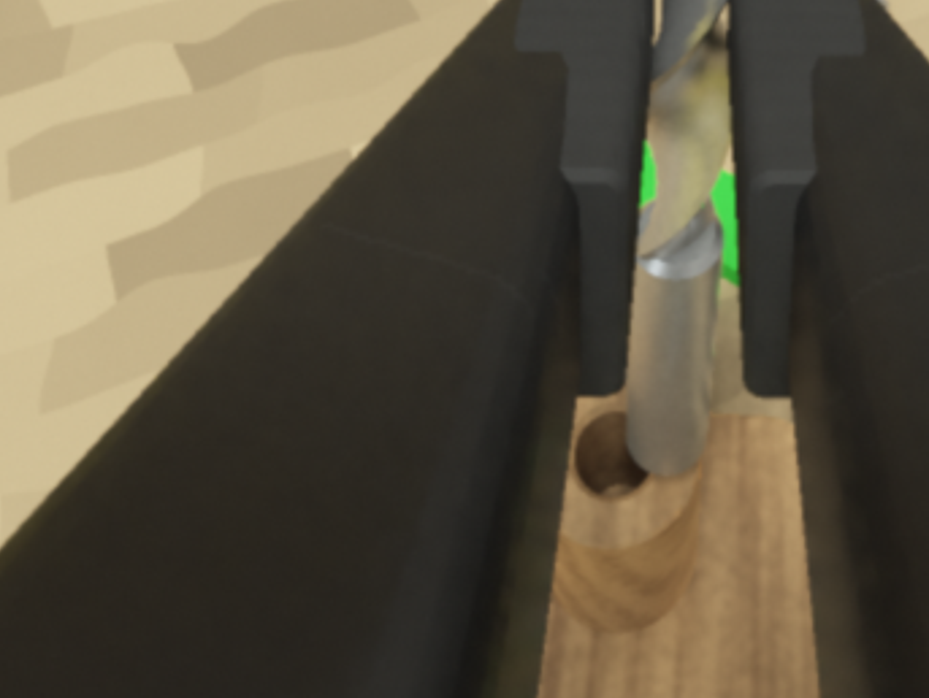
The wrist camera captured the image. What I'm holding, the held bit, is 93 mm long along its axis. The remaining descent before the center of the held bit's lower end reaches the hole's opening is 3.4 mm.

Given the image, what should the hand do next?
Tilt the held bit's top 3 degrees towards the camera, pivoting on its lower end. Shift the held bit 6.3 mm left. Then slide it straight in.
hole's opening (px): (614, 450)
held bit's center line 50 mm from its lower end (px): (679, 176)
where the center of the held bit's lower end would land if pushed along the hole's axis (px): (666, 449)
